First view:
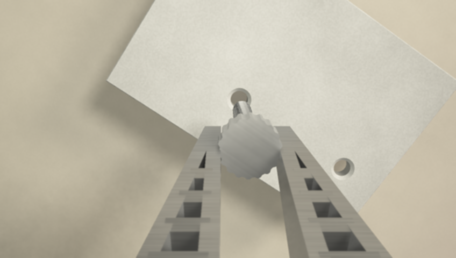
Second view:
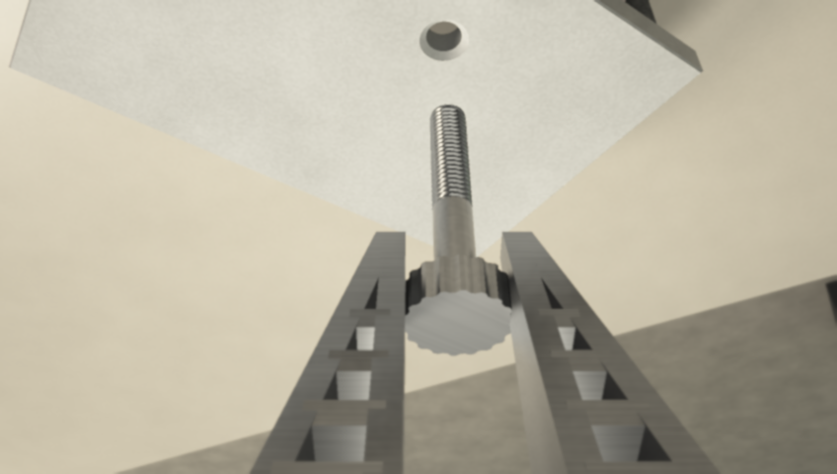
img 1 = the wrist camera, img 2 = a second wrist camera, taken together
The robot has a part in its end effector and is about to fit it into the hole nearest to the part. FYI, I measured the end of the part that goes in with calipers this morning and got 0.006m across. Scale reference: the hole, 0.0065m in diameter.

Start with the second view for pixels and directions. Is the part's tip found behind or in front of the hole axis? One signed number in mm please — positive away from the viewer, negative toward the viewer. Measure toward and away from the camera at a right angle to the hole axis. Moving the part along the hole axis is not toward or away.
-0.1
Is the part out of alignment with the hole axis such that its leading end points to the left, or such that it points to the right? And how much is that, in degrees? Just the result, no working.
0°
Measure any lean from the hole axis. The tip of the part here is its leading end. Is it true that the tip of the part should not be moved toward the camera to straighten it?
No
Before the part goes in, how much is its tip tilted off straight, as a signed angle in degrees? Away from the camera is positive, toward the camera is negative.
+3°
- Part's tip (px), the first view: [241, 109]
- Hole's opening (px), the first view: [239, 100]
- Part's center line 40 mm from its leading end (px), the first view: [249, 148]
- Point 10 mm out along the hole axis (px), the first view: [240, 104]
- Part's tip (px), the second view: [447, 117]
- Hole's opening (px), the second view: [444, 40]
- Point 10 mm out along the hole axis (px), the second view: [445, 76]
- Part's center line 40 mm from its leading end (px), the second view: [457, 318]
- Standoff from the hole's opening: 20.6 mm
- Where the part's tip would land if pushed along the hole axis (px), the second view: [444, 40]
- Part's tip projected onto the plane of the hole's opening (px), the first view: [239, 100]
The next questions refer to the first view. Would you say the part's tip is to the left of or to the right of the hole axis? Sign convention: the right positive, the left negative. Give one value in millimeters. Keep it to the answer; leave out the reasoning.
0.0
